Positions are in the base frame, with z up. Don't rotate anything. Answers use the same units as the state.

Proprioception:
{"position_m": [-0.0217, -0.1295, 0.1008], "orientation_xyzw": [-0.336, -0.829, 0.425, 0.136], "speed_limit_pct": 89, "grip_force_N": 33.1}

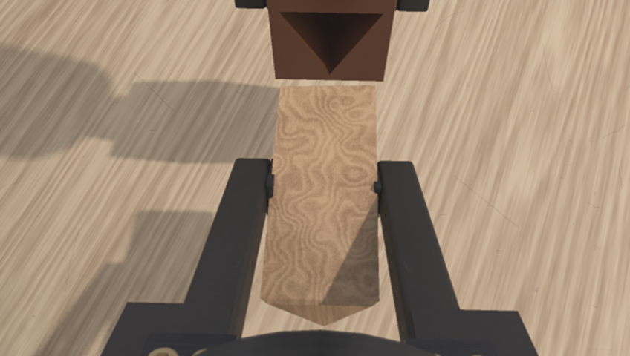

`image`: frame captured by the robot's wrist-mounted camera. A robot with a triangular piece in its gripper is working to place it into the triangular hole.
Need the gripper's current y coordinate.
-0.1295 m
